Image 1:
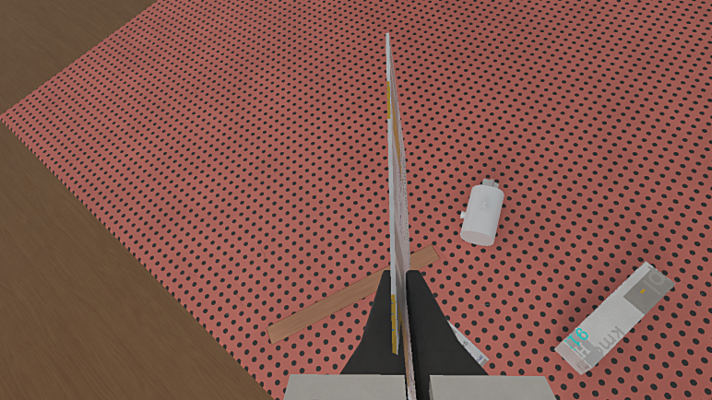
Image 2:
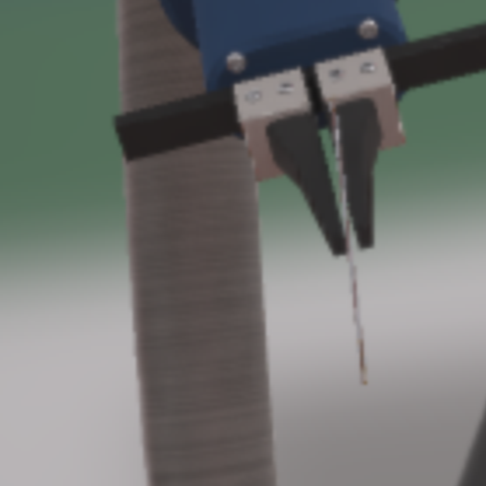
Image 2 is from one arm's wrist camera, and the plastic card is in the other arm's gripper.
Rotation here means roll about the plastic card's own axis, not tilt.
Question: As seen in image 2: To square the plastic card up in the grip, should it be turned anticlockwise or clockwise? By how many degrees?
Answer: Anticlockwise, 8°
